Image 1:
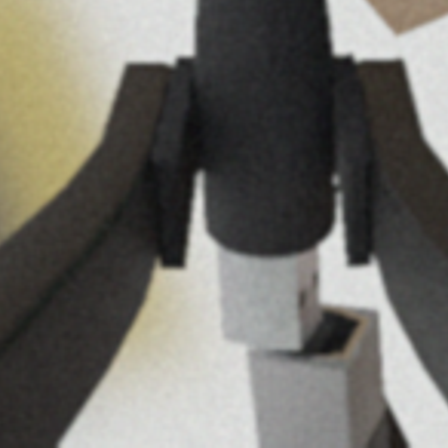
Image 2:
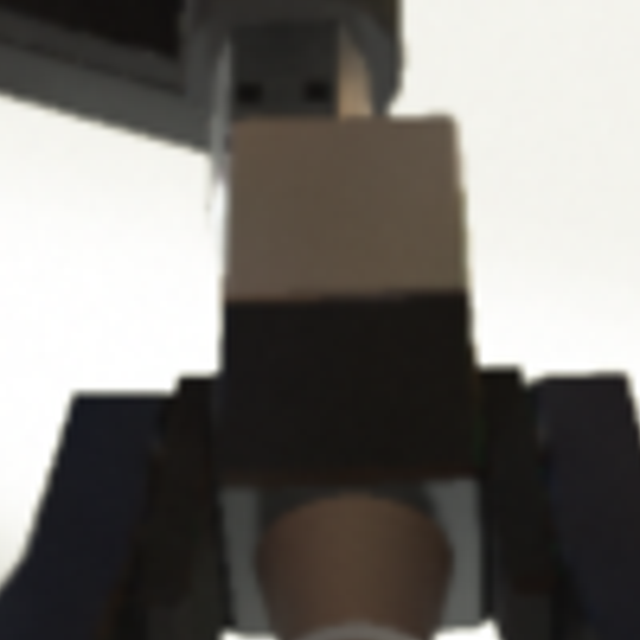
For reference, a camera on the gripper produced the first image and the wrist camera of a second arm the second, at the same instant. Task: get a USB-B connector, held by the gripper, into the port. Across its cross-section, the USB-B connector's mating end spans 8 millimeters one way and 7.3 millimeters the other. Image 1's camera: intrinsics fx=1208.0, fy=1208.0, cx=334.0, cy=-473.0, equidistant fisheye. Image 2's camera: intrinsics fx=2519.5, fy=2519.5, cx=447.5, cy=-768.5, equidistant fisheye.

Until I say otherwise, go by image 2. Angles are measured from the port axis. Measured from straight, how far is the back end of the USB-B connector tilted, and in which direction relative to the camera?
2°, toward the camera
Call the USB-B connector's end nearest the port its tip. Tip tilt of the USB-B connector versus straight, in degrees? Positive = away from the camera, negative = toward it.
+2°
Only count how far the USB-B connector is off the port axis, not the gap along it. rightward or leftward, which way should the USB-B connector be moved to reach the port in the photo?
rightward
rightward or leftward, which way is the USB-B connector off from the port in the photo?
leftward
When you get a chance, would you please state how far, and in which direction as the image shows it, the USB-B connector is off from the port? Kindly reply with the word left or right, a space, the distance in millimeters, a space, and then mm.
left 3.0 mm
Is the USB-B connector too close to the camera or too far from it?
Too far
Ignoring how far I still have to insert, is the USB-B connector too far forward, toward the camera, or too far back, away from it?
It's too far back.
